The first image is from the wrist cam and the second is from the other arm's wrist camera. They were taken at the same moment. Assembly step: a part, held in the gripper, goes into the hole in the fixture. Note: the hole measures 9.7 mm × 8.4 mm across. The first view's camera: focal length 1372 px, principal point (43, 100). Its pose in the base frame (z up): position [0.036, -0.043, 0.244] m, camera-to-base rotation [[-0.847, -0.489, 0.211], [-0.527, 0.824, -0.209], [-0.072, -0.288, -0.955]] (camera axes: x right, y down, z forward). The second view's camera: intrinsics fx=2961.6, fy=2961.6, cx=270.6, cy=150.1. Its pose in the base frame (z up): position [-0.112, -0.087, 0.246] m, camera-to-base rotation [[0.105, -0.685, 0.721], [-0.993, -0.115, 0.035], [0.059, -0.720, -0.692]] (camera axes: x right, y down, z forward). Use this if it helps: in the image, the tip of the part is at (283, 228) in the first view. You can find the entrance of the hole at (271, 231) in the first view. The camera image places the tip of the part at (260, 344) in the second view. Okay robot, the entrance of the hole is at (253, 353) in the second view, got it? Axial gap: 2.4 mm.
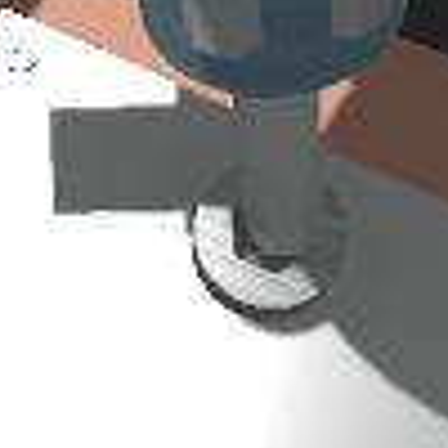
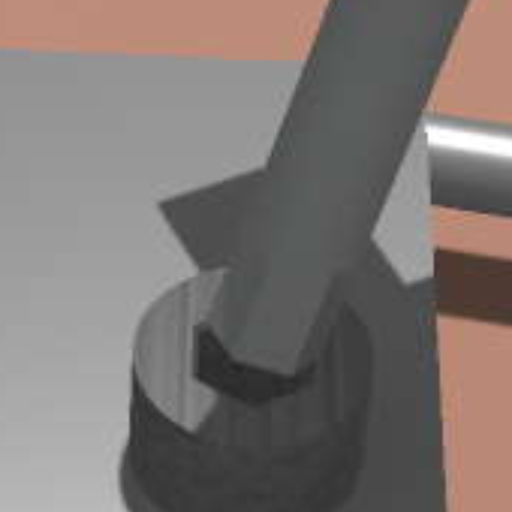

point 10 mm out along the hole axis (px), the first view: (278, 214)
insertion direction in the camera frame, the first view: [0.07, 0.29, 0.95]
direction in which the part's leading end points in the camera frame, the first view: [0.16, 0.60, 0.79]
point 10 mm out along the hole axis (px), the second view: (261, 262)
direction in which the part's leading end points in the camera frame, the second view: [-0.32, 0.83, 0.46]
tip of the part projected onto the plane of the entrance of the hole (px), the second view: (259, 365)
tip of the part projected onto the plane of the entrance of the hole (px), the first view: (281, 232)
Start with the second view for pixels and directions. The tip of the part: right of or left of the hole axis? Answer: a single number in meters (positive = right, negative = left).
+0.0005
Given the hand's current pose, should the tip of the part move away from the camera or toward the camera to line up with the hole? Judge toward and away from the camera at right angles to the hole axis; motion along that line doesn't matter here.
away
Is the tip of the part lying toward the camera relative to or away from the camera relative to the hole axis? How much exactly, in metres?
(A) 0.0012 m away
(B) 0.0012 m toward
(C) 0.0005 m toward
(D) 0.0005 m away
B
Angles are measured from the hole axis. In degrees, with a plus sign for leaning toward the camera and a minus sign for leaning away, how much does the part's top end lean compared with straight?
-15°
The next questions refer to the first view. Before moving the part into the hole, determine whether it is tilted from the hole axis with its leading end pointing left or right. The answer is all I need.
right
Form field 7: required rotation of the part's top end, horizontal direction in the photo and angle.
Right, 6°
